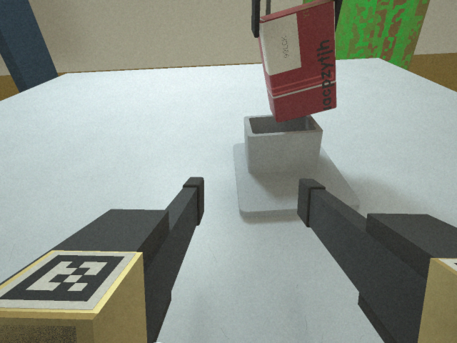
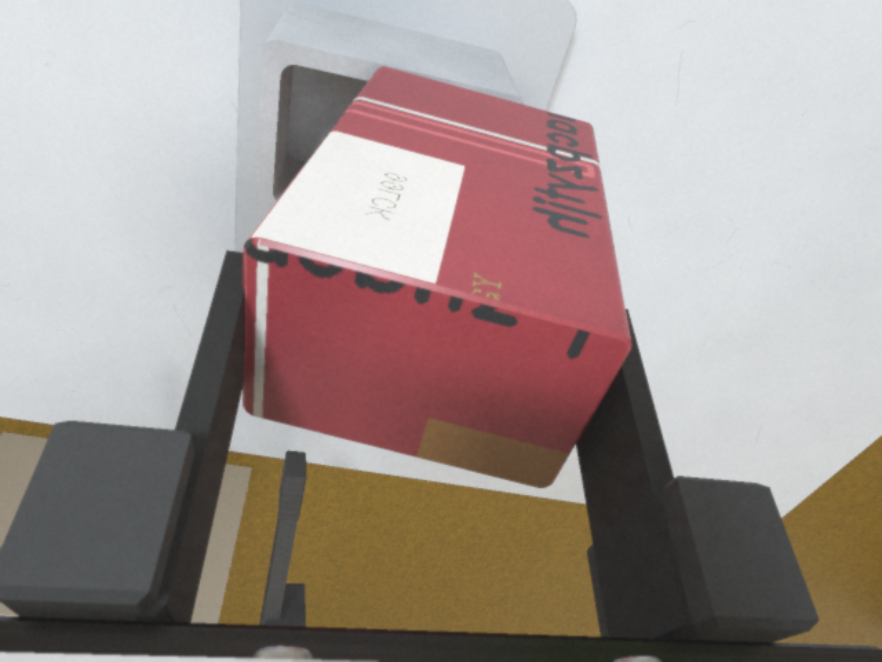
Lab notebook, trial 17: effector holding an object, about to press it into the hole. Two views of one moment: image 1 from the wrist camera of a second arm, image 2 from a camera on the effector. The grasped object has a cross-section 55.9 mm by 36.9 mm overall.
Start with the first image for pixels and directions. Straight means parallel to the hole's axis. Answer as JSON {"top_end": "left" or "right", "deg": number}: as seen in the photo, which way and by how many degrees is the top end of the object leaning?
{"top_end": "left", "deg": 10.6}
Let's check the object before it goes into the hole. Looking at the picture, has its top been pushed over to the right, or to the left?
Left
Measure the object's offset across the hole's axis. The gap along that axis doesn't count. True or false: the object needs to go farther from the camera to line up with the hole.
False
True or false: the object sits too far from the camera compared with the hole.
True
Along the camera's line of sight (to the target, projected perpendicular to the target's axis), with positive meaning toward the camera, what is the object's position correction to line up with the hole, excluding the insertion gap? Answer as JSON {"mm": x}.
{"mm": 13.5}
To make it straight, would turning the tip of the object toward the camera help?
Yes
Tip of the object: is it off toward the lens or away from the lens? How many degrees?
Away from the lens, 3.9°
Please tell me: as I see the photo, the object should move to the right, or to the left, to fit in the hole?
To the left
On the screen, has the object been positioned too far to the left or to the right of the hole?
It has been positioned too far to the right.
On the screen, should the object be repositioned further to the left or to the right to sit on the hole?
It should be repositioned further to the left.
